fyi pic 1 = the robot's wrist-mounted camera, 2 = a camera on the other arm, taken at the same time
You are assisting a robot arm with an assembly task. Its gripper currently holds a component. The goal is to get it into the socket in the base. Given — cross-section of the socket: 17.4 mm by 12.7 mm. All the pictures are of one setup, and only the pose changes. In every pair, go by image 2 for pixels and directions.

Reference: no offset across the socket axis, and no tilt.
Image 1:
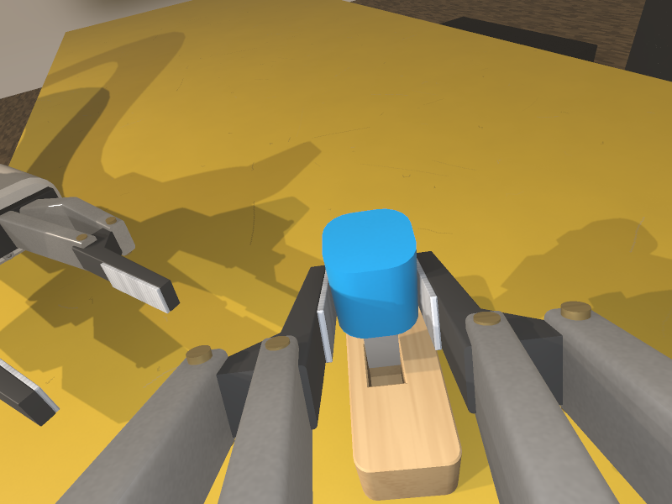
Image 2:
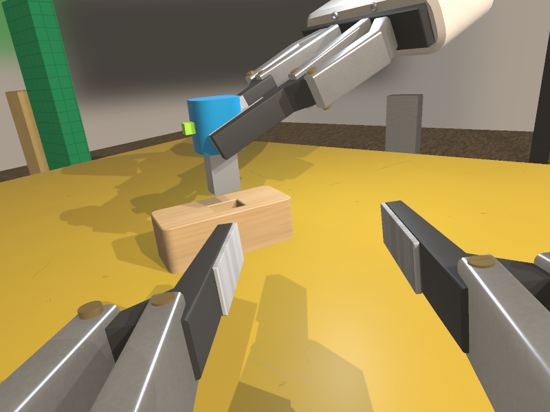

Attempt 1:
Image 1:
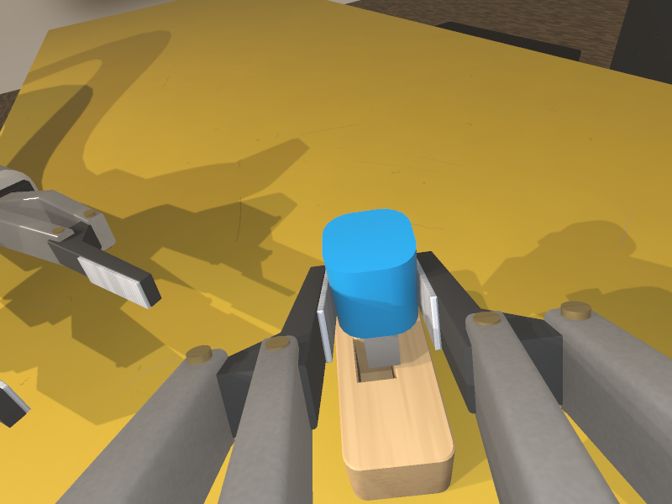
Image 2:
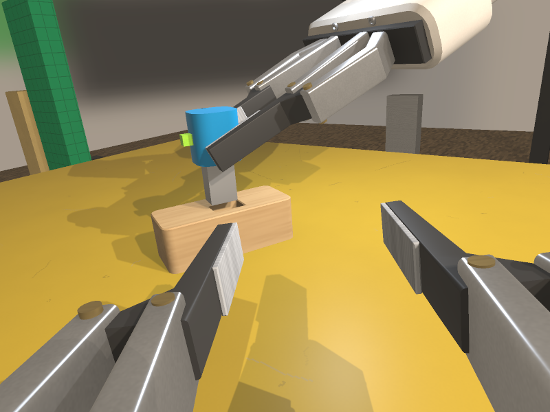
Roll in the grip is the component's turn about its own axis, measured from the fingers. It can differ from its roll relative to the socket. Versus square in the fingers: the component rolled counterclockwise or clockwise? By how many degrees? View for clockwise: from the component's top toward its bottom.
0°

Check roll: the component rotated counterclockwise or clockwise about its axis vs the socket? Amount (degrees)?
Clockwise, 1°

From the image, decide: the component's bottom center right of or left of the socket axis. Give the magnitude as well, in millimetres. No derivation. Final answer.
Left, 2.3 mm

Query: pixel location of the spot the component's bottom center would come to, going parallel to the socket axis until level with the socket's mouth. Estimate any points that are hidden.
[222, 204]

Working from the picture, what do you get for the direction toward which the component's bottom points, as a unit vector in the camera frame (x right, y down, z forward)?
[0.06, 0.93, 0.36]

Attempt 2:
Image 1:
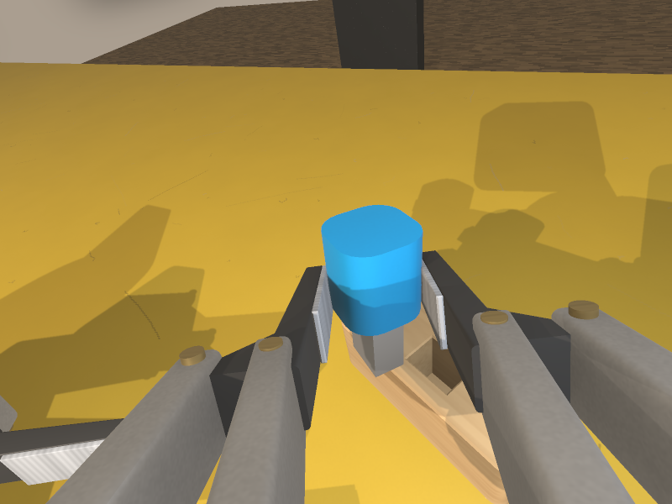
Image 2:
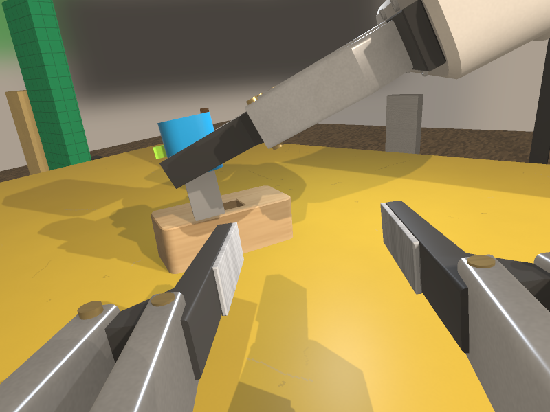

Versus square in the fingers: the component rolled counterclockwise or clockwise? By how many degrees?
Counterclockwise, 25°

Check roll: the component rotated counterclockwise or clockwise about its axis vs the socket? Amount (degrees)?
Clockwise, 11°

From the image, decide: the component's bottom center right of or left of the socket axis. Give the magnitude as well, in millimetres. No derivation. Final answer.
Left, 9.7 mm

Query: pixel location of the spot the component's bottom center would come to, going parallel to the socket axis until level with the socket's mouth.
[209, 219]

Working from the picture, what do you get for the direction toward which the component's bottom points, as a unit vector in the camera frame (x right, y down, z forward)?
[0.20, 0.94, 0.27]

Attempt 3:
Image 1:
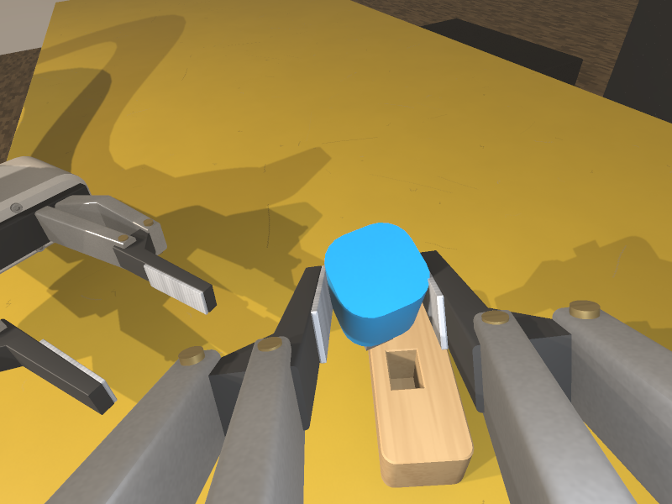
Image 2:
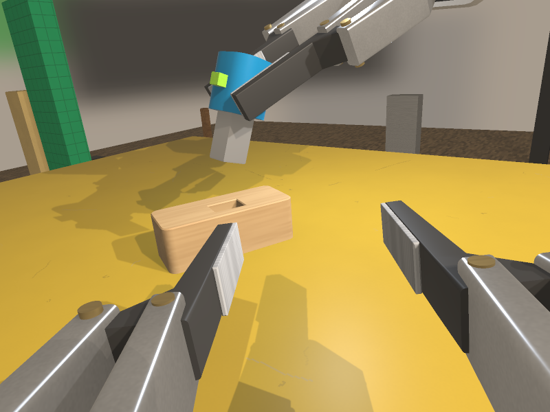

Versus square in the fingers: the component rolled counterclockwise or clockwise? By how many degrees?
Counterclockwise, 18°

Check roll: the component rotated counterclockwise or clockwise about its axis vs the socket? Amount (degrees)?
Counterclockwise, 20°

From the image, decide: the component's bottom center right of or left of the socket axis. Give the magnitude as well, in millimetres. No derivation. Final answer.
Right, 3.4 mm

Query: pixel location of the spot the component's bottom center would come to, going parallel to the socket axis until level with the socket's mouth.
[233, 212]

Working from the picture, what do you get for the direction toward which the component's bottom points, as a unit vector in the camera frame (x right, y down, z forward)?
[-0.21, 0.96, 0.18]

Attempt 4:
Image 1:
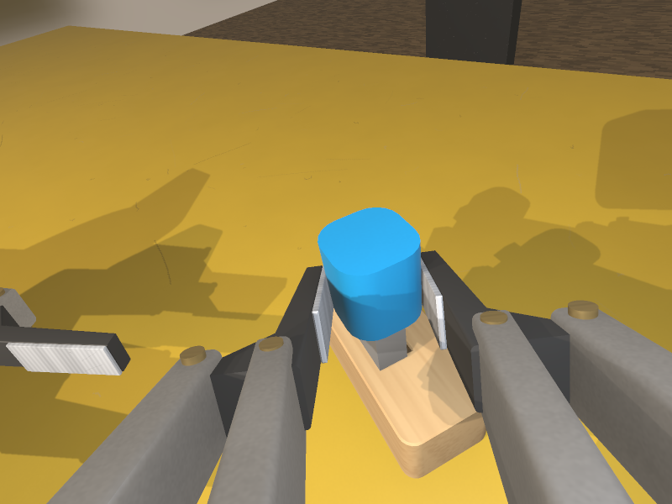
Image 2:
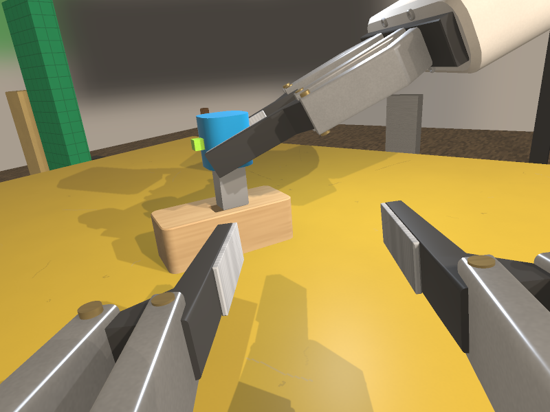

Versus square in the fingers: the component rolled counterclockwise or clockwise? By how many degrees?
Counterclockwise, 24°

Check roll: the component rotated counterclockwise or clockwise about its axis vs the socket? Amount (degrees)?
0°

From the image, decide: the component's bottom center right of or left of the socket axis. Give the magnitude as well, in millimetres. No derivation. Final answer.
Right, 3.5 mm

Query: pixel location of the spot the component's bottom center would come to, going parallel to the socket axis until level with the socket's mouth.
[232, 205]

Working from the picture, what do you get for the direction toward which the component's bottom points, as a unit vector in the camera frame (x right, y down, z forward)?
[0.07, 0.93, 0.35]
